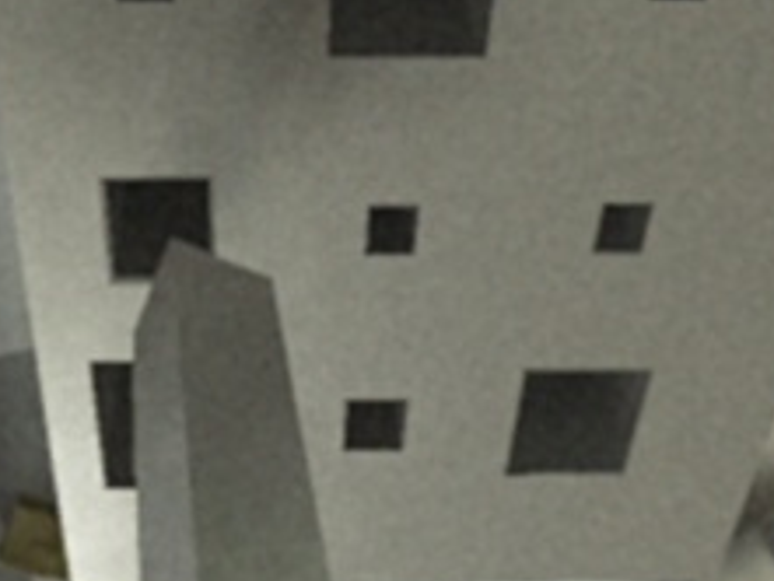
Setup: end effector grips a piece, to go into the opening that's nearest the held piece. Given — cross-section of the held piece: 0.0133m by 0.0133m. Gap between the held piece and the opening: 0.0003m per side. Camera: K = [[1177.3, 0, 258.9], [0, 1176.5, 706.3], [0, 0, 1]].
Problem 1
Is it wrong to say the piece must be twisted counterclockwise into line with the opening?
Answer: No

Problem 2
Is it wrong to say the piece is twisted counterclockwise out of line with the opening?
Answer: Yes

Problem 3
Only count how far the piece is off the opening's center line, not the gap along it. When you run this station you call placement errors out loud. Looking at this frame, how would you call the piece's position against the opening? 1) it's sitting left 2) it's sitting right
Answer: 2

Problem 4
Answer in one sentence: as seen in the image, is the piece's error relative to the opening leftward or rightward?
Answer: Its error is rightward.

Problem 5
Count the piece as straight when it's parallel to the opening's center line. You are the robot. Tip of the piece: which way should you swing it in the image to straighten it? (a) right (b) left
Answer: a

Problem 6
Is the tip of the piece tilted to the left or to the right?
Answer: The tip is tilted to the left.

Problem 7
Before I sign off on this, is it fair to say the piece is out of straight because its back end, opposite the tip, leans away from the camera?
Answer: No

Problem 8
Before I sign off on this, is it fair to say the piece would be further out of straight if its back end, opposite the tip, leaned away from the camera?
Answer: No
